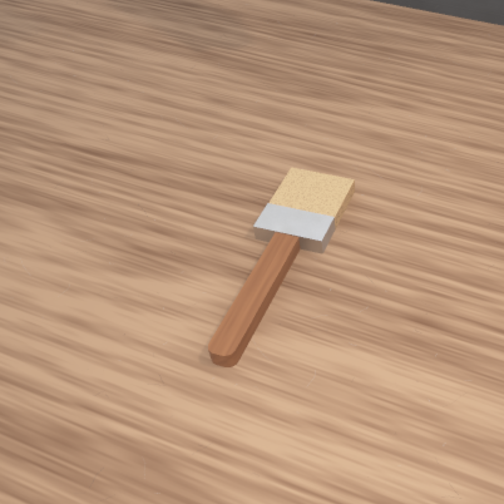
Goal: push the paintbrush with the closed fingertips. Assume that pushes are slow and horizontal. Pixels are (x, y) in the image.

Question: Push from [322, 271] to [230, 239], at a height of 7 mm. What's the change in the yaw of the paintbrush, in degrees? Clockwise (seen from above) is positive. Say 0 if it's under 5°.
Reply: 36
